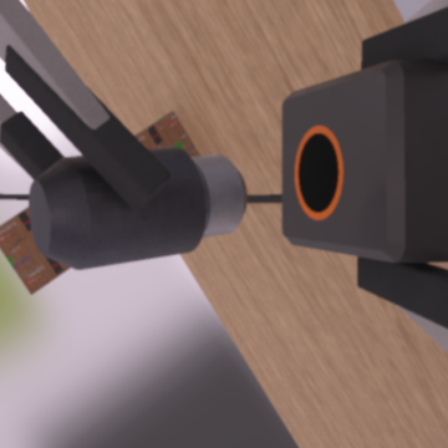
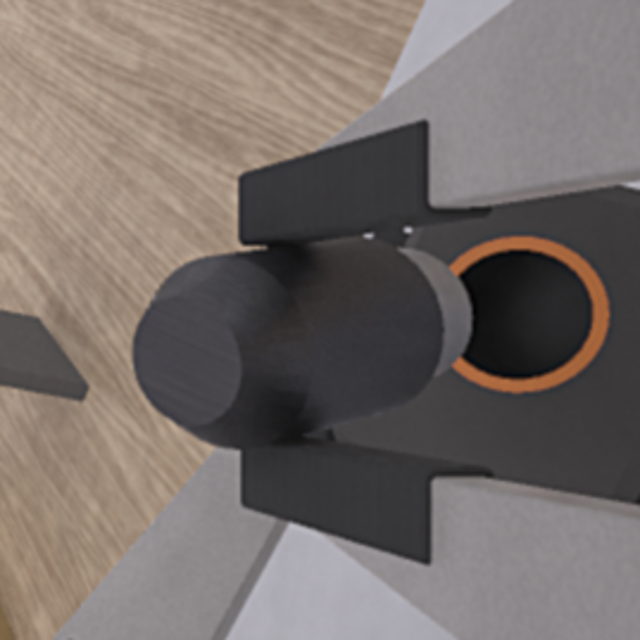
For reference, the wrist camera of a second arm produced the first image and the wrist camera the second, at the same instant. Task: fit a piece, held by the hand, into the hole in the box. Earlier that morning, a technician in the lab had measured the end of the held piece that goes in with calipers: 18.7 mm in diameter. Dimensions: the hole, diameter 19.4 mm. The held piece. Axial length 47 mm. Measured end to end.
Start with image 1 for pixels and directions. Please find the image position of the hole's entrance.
[317, 172]
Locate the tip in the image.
[231, 192]
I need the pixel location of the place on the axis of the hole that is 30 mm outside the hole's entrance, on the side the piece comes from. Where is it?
[198, 170]
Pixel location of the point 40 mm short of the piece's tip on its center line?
[70, 213]
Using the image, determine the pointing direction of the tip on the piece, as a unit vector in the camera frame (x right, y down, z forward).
[0.94, -0.10, 0.32]
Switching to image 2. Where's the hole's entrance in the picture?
[515, 314]
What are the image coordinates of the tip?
[413, 312]
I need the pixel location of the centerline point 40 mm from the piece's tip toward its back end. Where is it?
[222, 352]
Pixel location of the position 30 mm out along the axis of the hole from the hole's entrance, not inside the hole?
[435, 313]
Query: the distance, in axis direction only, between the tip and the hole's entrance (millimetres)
22.5 mm
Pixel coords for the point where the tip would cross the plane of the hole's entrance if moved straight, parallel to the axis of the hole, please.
[474, 313]
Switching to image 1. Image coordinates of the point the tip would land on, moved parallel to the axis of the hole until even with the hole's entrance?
[321, 193]
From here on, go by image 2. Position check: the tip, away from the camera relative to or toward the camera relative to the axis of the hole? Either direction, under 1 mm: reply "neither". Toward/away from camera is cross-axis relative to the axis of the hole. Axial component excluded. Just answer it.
Away
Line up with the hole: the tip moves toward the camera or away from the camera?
Toward
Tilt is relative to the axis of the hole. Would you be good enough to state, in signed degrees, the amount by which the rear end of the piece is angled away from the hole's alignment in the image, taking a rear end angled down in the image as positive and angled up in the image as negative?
+7.5°
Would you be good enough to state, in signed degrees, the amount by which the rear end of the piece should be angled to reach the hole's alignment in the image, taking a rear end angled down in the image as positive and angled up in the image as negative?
-7.5°
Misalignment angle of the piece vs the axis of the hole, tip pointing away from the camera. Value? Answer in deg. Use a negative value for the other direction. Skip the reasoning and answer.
-10.4
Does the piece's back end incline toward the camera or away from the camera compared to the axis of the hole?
Away
